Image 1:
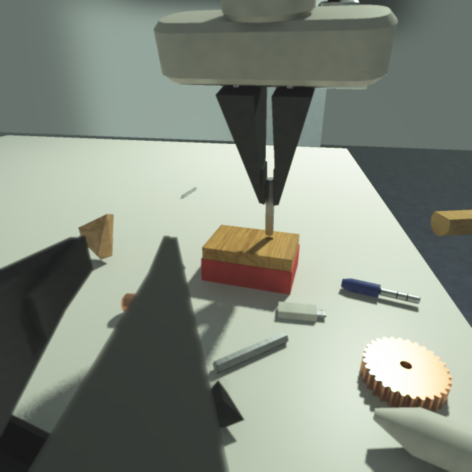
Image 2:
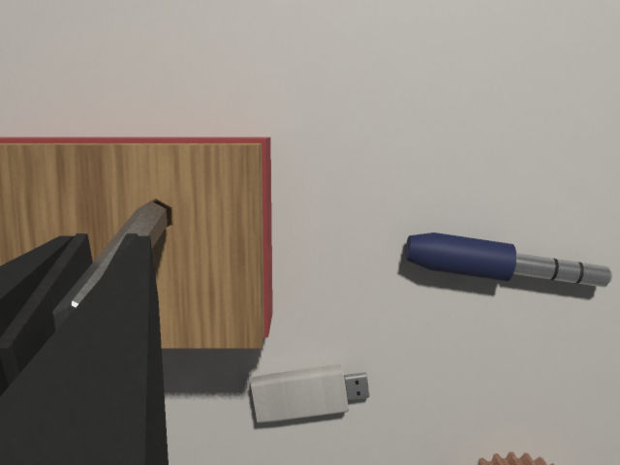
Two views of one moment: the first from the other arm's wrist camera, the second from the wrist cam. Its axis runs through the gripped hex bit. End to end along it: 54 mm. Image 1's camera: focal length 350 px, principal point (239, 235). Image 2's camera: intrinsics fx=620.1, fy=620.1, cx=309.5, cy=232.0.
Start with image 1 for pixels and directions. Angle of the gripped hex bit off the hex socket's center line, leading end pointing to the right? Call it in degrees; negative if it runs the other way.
1
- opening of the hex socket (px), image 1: (268, 238)
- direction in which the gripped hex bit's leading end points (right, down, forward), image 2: [-0.01, -0.35, 0.94]
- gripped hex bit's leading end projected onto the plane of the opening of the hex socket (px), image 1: (269, 238)
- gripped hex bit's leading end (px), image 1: (269, 234)

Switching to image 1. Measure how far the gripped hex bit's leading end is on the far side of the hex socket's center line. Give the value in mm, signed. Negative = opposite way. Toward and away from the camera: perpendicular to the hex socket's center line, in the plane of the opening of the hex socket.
0.8
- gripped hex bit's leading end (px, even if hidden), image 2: (152, 216)
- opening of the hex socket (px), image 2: (156, 217)
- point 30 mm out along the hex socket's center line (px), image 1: (270, 206)
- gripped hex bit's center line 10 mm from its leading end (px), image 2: (142, 230)
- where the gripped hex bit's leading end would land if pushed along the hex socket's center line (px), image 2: (156, 213)
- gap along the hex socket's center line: 3.9 mm
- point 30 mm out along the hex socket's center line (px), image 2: (120, 240)

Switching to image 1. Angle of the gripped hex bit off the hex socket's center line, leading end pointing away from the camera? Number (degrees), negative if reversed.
10
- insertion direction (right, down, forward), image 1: [-0.01, 0.91, 0.42]
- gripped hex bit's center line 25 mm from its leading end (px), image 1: (269, 209)
